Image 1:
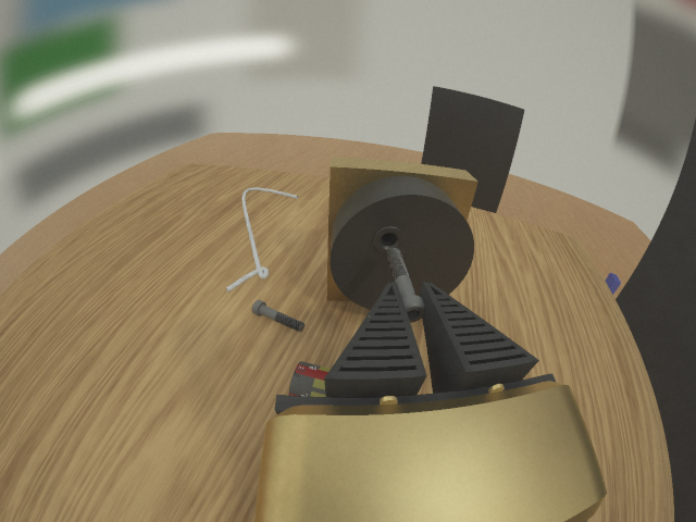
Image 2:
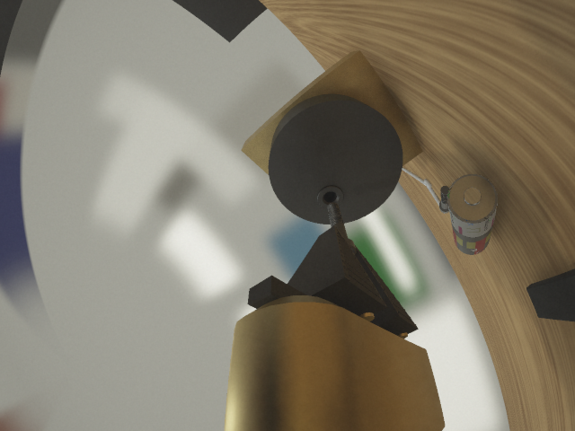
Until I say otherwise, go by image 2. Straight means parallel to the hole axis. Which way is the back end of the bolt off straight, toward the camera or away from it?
Toward the camera, by 3.0°.
